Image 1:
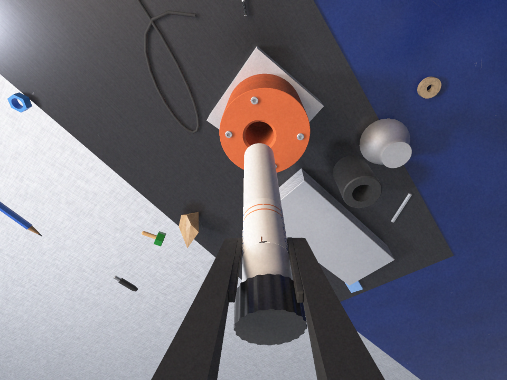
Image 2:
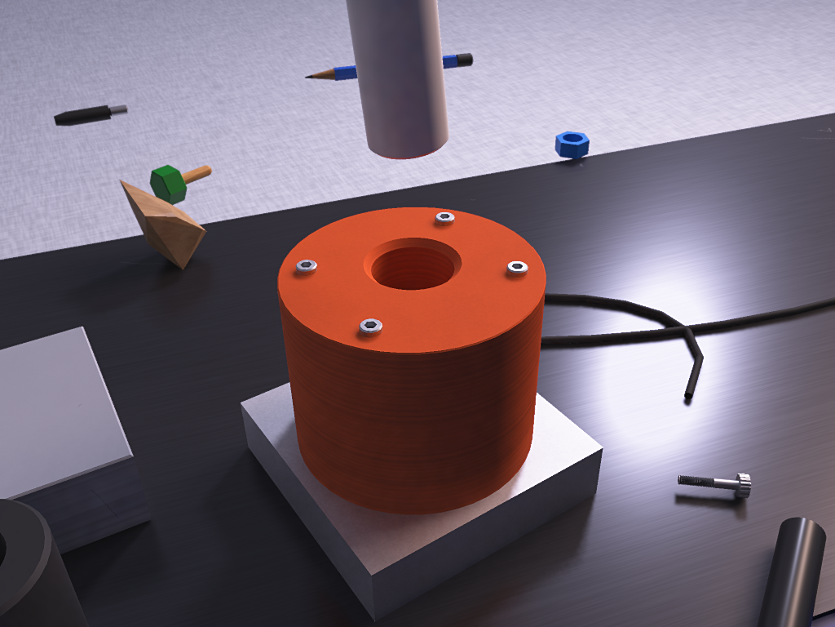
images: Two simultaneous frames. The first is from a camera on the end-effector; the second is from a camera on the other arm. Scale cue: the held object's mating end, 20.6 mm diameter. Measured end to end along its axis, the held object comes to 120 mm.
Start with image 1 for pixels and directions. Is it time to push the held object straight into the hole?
No. Tilt the held object's back end 2 degrees to the left and 4 degrees nearer to the camera, pivoting on its leading end. Then guide it straight in.
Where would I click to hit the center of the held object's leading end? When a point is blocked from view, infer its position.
(259, 155)
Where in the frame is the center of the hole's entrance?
(259, 136)
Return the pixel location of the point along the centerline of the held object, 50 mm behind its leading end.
(262, 201)
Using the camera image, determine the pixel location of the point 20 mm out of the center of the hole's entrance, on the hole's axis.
(259, 146)
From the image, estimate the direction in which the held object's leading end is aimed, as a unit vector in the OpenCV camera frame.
[-0.02, -0.60, 0.80]
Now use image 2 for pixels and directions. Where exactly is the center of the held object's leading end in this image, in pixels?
(408, 142)
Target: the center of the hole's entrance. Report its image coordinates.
(412, 262)
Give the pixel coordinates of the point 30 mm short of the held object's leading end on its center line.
(394, 23)
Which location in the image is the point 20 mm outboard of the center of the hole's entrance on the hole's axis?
(411, 197)
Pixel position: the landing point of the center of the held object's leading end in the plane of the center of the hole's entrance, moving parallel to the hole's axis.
(411, 262)
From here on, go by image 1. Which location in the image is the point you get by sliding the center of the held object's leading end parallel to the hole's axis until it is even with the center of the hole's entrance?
(259, 136)
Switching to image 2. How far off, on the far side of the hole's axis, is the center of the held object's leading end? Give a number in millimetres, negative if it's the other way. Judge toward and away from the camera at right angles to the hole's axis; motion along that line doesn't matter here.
0.1
